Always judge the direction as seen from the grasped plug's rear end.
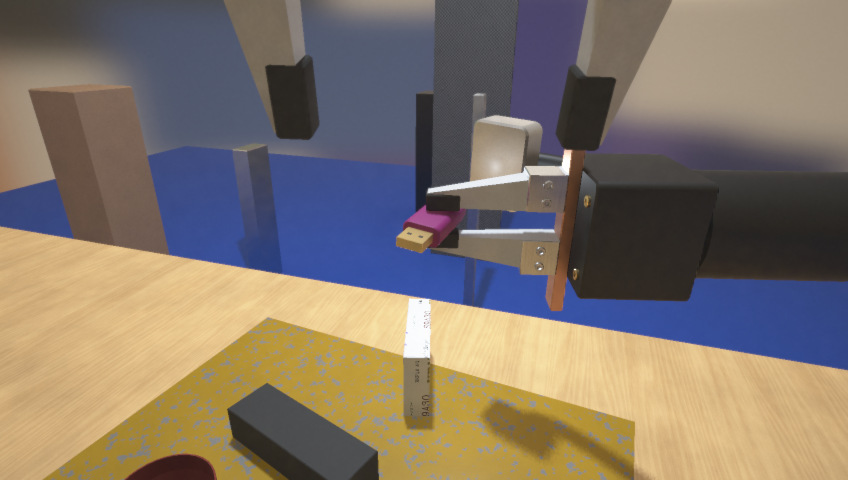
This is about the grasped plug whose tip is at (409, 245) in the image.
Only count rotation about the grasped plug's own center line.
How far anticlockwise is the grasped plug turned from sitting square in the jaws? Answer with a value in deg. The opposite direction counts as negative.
+6
